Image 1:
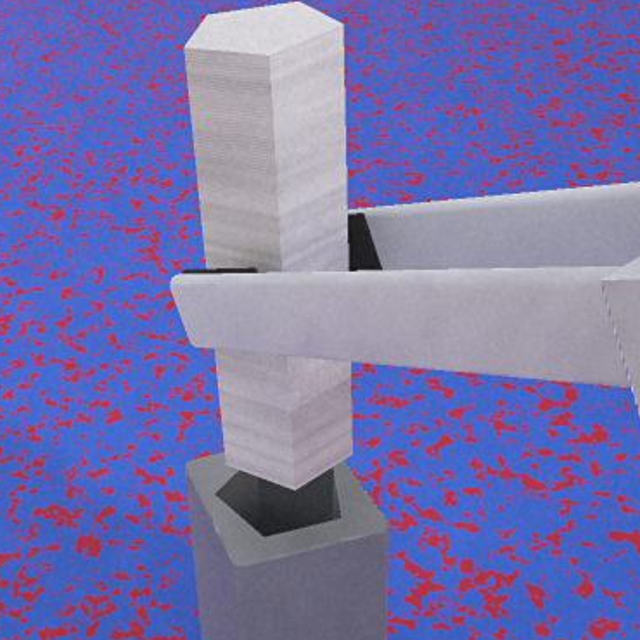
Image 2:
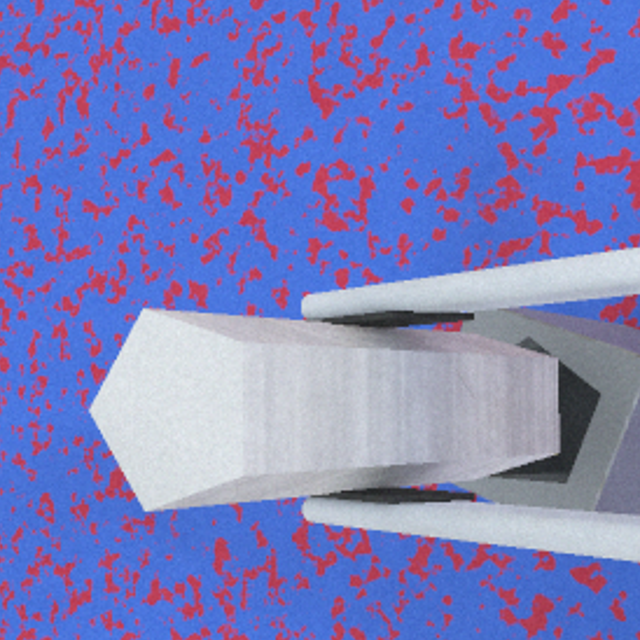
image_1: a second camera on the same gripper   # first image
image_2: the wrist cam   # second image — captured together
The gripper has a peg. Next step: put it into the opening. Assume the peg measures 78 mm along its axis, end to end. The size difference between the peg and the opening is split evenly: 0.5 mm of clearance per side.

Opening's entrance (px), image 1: [281, 492]
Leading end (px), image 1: [286, 446]
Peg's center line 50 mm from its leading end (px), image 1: [270, 199]
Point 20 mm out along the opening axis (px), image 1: [277, 405]
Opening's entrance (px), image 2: [524, 415]
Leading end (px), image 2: [496, 406]
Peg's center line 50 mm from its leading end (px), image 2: [312, 408]
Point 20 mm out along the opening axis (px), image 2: [463, 413]
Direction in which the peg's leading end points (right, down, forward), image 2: [0.69, -0.02, 0.73]
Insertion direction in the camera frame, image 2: [0.69, 0.01, 0.73]
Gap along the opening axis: 10.4 mm
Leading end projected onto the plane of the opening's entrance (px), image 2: [526, 407]
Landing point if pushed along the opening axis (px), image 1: [287, 490]
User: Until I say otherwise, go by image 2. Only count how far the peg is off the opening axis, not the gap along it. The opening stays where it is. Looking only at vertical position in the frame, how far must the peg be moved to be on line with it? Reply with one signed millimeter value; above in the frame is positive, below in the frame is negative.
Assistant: -1.2 mm
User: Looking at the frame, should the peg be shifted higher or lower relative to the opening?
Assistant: Lower
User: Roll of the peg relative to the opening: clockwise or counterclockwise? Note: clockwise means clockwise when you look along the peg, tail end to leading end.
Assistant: Counterclockwise
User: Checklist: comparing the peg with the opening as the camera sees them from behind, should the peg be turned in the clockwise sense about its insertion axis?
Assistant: Yes
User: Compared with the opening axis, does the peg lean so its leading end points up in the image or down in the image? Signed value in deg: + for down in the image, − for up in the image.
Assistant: -1
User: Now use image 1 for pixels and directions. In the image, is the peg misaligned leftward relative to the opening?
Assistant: No
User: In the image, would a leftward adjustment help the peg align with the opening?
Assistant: Yes
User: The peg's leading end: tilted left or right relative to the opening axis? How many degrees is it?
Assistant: Right, 1°
